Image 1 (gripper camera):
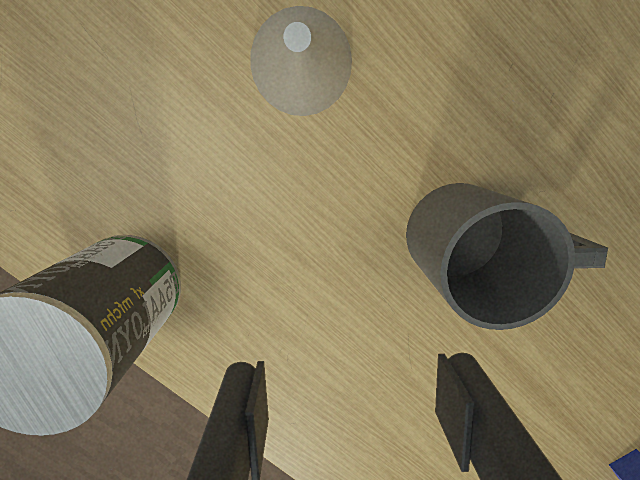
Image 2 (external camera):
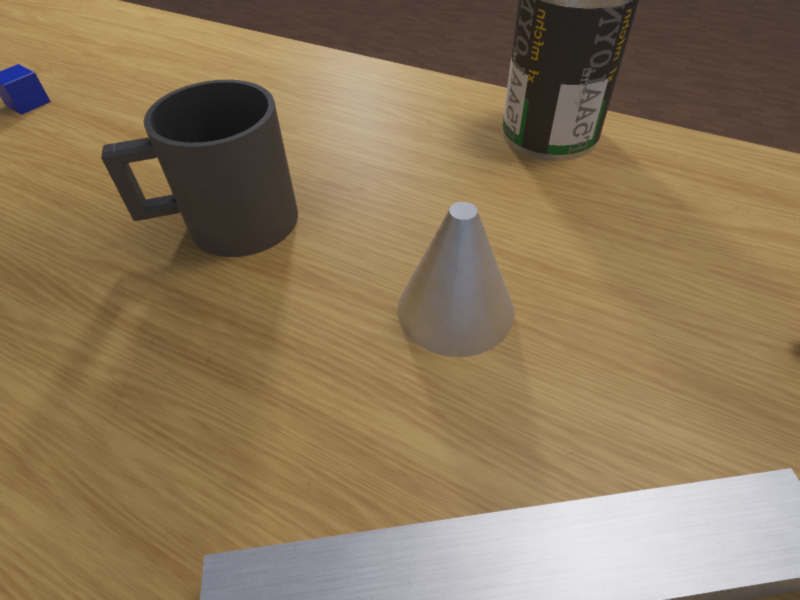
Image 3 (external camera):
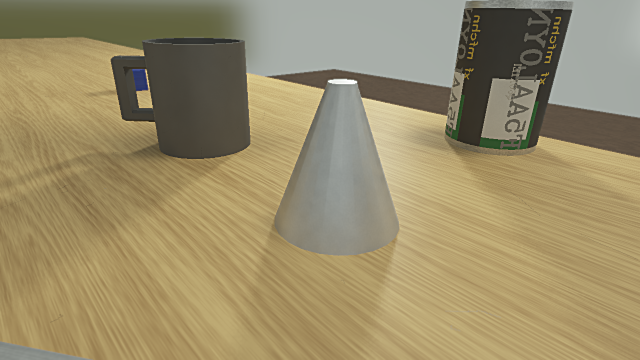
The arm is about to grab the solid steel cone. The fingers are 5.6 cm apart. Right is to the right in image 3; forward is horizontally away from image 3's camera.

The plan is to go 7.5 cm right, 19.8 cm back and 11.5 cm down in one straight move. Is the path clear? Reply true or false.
true
